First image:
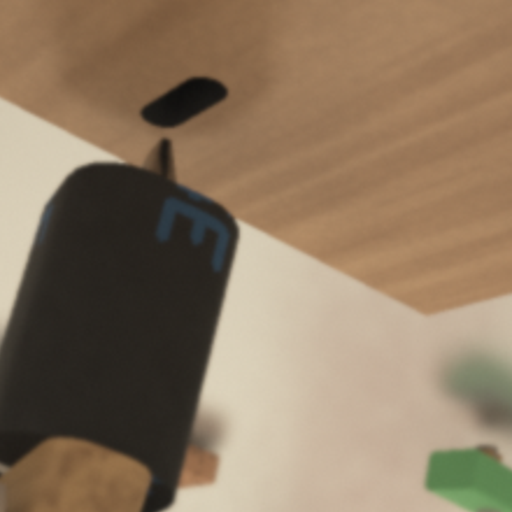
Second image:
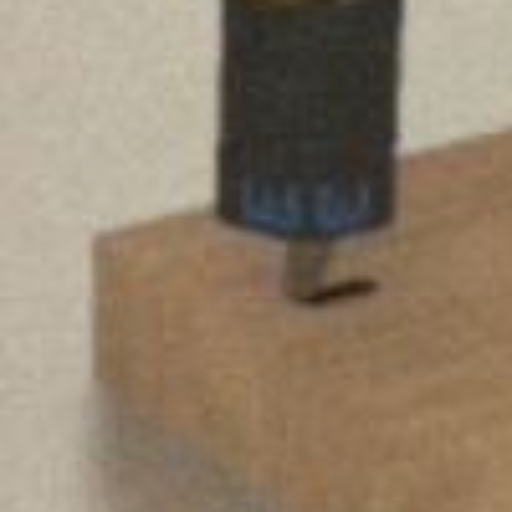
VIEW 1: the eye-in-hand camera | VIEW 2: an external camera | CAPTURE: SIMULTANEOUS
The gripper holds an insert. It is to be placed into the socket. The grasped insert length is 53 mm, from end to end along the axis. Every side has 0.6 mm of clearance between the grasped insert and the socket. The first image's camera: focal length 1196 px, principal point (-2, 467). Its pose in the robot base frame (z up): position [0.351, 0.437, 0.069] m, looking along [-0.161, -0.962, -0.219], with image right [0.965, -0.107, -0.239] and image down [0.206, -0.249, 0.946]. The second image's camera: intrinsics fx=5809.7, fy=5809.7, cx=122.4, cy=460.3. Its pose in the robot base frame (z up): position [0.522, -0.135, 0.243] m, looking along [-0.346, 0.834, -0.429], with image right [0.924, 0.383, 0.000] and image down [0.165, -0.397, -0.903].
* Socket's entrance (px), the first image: (182, 103)
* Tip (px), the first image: (159, 149)
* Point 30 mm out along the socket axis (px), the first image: (101, 451)
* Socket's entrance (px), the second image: (335, 293)
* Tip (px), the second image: (301, 298)
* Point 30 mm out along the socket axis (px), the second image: (340, 3)
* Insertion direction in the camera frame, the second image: [0.00, 0.90, 0.43]
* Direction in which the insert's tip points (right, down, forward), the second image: [-0.03, 0.95, 0.31]
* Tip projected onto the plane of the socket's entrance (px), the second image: (300, 311)
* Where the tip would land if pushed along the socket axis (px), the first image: (163, 134)
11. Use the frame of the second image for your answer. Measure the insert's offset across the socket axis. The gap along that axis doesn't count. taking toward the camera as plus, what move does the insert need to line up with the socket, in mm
-4.5 mm
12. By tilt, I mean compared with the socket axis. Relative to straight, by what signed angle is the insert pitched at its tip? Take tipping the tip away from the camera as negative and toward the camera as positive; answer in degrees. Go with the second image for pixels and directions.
+7°
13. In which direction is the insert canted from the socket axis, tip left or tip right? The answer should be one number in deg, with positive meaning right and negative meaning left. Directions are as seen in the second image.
-1
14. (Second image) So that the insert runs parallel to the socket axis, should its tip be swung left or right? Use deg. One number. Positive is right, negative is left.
1
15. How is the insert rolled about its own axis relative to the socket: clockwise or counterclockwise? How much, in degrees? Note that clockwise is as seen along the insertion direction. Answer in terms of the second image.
11° counterclockwise
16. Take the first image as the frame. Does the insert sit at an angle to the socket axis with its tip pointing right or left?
Right
